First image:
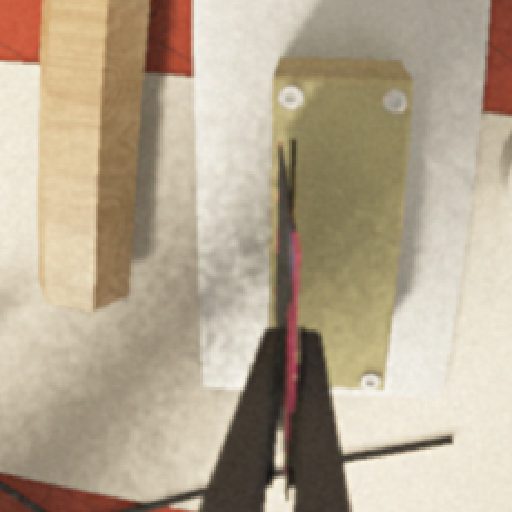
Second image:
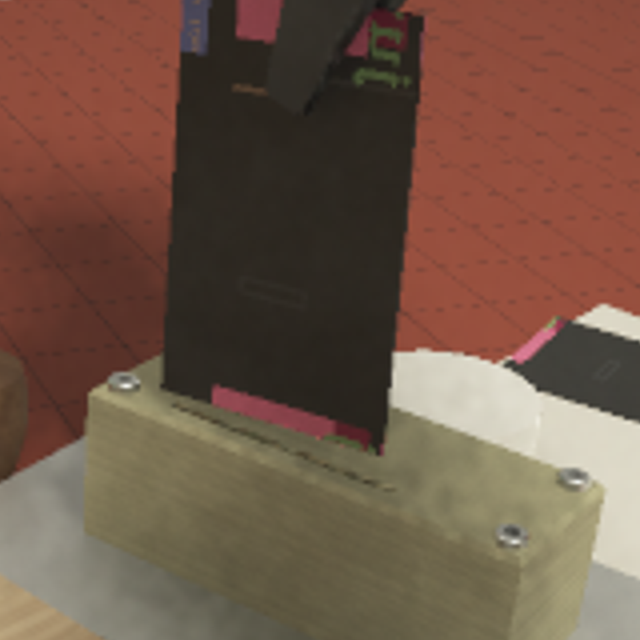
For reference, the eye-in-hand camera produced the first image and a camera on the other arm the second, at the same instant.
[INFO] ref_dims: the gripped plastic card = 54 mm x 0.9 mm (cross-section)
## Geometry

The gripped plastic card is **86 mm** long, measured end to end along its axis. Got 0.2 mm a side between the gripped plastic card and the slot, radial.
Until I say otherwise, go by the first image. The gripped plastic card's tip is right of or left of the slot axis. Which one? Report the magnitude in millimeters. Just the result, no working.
Left, 3.8 mm
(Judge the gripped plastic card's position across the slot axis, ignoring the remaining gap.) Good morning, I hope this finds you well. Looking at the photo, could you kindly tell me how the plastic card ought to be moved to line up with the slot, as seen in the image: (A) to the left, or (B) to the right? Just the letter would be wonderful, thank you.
B
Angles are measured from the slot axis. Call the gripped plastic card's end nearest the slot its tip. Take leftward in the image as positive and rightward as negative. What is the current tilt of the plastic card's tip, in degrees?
5°
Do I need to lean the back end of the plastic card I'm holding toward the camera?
No.
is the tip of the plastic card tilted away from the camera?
yes
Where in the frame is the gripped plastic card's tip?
(278,232)
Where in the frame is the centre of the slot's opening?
(291,226)
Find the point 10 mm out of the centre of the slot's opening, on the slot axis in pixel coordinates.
(289,240)
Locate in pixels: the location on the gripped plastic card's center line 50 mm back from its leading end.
(284,305)
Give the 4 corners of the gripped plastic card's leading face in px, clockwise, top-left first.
(278,146), (281,146), (277,311), (274,311)
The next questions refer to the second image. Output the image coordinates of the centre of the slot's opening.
(279,445)
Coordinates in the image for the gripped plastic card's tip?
(267,421)
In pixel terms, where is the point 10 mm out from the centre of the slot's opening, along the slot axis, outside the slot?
(283,402)
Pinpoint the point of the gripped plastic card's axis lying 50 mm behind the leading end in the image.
(286,181)
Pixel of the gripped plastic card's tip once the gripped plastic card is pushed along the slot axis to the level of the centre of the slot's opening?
(265,450)
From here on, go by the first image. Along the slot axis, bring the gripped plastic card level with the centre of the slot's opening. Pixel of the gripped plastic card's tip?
(279,223)
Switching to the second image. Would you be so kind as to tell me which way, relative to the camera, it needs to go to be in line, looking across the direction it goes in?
Away from the camera
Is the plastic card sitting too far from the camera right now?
No
